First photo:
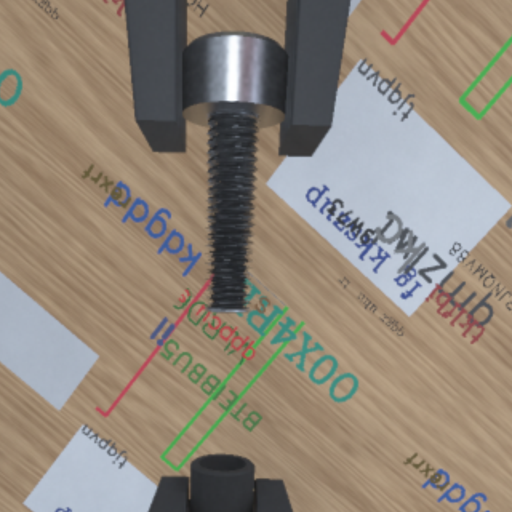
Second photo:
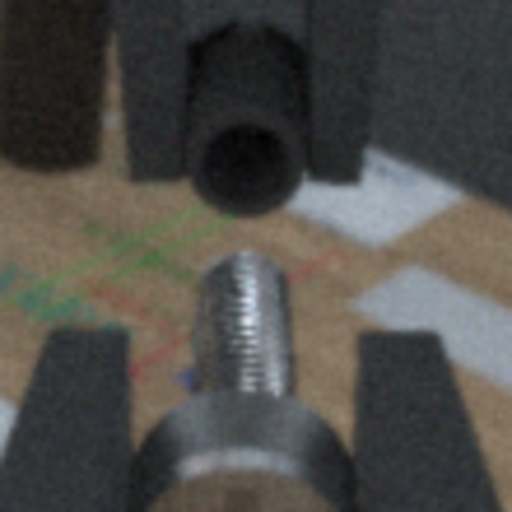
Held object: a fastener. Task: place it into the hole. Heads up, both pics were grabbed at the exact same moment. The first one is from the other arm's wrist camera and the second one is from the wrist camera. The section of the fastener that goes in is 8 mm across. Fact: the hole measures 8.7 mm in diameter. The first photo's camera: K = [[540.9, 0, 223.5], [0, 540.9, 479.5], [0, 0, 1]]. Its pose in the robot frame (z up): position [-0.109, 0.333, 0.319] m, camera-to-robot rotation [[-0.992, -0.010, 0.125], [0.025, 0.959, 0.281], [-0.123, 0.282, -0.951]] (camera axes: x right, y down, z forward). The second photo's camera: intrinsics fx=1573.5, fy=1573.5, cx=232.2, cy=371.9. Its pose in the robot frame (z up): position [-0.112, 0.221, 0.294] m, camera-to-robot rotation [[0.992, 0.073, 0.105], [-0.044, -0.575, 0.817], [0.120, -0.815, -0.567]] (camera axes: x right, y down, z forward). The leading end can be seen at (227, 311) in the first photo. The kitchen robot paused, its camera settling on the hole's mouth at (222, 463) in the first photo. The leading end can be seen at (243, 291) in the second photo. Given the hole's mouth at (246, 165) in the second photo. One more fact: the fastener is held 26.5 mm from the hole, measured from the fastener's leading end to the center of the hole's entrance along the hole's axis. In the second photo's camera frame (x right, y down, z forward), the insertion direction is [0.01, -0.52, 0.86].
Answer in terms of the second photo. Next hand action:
It's lined up and straight, so push it straight in.
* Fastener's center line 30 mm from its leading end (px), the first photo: (234, 97)
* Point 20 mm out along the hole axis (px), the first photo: (225, 351)
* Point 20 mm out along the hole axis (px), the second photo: (245, 258)
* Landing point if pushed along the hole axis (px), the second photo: (244, 162)
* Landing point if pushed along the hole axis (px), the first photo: (223, 463)
